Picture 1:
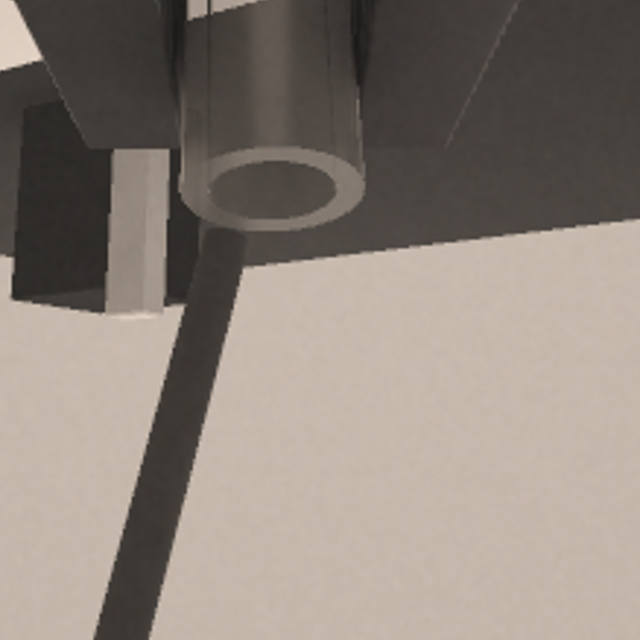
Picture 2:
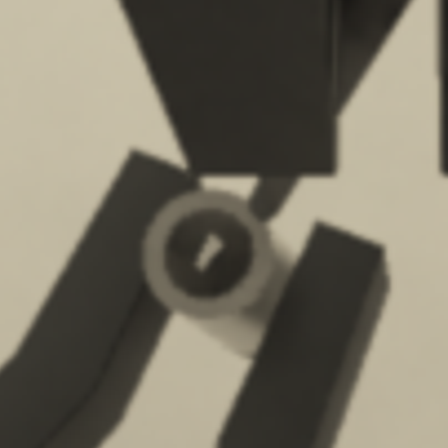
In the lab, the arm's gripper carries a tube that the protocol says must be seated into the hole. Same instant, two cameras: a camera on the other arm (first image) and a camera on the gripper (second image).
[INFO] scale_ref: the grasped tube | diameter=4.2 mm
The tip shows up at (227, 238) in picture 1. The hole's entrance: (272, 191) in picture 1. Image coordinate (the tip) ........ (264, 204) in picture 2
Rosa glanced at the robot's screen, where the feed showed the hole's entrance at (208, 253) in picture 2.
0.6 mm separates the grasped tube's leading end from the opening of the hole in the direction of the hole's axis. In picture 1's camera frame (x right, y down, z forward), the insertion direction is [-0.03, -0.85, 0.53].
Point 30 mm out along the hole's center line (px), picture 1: (283, 552)
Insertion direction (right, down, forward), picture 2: [0.08, 0.25, 0.97]
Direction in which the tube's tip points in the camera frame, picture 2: [-0.15, 0.15, 0.98]
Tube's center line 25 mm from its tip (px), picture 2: (277, 180)
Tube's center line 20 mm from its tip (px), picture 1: (170, 453)
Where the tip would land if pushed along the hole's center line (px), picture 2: (265, 205)

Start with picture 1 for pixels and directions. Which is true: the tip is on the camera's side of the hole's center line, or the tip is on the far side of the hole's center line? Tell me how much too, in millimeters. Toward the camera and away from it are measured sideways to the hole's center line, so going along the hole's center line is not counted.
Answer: 7.9 mm to the far side

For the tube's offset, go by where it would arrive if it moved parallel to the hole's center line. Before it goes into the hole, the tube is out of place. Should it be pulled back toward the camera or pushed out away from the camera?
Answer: Pulled back
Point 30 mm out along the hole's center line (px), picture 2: (152, 203)

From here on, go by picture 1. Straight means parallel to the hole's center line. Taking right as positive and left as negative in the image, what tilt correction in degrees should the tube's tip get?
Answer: -14.1°

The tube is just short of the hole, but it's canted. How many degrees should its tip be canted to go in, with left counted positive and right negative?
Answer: +14.1°
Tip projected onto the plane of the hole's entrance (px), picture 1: (227, 232)

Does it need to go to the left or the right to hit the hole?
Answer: right

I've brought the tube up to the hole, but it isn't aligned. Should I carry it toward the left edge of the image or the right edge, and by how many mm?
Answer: The right edge, 4.1 mm

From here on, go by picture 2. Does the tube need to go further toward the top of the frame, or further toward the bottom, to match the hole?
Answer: Further toward the bottom

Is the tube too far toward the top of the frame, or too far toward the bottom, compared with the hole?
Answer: Too far toward the top
